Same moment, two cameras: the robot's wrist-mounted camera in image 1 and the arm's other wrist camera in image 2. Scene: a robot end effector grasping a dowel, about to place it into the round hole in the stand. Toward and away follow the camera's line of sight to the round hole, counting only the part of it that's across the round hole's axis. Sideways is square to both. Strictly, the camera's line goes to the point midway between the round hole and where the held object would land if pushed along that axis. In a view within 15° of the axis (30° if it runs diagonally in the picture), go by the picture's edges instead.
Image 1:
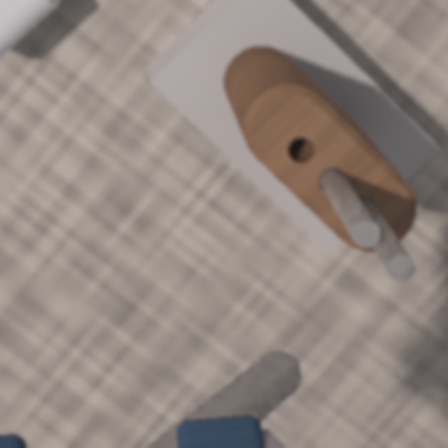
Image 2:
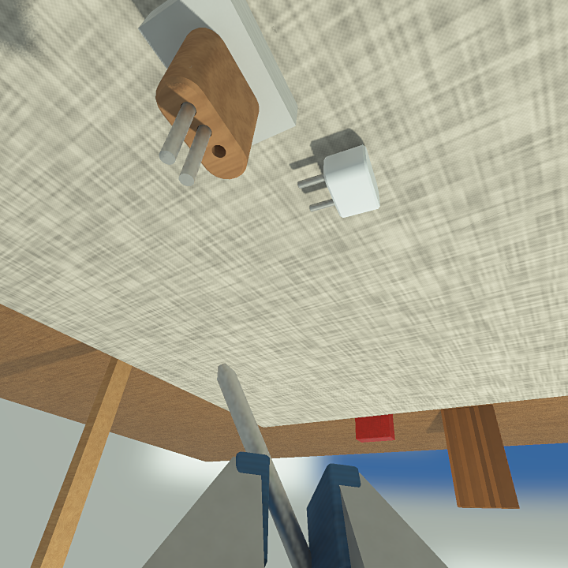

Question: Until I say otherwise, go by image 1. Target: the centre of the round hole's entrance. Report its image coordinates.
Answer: (300, 150)
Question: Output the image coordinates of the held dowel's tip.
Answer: (291, 363)
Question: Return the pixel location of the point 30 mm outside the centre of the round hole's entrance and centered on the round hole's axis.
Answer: (332, 203)
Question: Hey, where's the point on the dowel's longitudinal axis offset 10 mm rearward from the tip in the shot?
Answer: (254, 394)
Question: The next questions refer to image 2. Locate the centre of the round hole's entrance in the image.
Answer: (218, 151)
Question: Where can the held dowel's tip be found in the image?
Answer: (221, 364)
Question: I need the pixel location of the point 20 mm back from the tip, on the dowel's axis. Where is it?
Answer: (252, 439)
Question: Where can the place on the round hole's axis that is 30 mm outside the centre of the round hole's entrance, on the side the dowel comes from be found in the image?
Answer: (202, 203)
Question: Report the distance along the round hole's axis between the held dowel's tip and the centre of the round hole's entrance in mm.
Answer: 84 mm
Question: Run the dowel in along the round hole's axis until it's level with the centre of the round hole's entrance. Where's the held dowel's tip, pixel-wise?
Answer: (259, 166)
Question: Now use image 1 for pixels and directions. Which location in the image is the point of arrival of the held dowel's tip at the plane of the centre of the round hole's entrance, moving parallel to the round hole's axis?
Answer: (220, 145)
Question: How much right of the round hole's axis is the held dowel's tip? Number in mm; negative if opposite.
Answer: -15
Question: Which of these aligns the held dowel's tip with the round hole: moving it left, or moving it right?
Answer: right
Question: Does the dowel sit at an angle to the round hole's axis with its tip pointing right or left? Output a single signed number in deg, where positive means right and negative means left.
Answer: 27.2
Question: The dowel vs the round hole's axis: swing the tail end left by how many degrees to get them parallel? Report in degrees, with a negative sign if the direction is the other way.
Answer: -27.2
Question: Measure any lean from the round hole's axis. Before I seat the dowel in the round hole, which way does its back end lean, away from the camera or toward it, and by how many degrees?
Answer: Toward the camera, by 21.5 degrees.
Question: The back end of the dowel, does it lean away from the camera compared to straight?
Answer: No
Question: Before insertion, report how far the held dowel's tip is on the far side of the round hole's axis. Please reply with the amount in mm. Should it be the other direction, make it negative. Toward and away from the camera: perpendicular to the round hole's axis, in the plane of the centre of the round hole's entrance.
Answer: -8
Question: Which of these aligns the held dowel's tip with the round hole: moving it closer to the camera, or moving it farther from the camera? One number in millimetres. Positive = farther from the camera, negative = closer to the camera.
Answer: 8
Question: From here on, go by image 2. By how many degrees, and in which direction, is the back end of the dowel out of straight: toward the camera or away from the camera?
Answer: 7.7°, away from the camera
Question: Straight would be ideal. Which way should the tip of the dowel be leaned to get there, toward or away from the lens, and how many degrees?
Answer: Away from the lens, 7.7°
